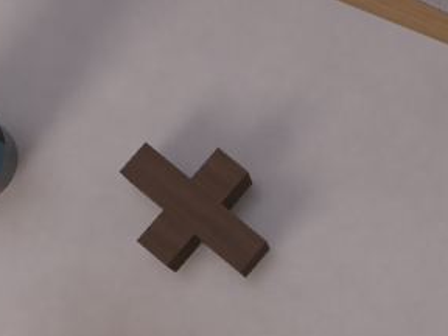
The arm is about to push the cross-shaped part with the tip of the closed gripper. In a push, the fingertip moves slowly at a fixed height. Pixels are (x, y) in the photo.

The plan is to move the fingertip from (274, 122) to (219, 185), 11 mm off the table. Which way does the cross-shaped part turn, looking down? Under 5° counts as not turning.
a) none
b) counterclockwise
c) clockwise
a
